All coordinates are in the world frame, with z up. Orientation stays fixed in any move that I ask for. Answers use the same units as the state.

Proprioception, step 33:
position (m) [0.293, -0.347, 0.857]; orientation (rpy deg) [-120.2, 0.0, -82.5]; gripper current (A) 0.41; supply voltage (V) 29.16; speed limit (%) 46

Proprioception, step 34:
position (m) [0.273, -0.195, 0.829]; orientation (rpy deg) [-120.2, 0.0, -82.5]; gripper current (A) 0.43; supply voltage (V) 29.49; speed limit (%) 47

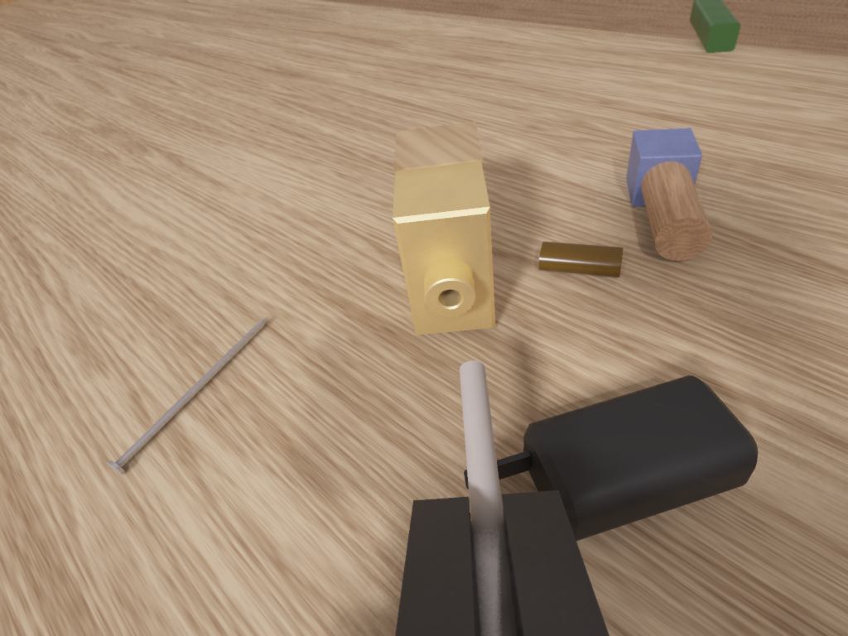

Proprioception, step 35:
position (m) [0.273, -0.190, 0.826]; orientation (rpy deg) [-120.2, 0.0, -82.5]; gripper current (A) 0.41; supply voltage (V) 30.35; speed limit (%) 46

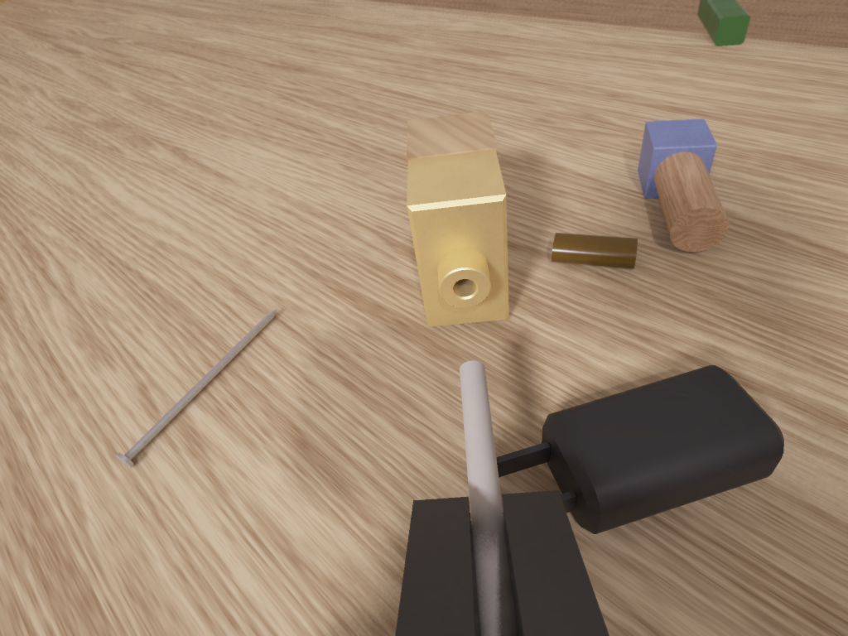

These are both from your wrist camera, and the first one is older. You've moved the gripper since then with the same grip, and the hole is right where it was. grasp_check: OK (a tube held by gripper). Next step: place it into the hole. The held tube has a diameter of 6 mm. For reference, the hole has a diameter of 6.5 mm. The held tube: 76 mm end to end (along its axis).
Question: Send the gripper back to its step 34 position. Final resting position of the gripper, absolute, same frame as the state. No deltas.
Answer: [0.273, -0.195, 0.829]
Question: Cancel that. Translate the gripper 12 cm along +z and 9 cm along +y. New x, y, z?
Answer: [0.273, -0.100, 0.946]
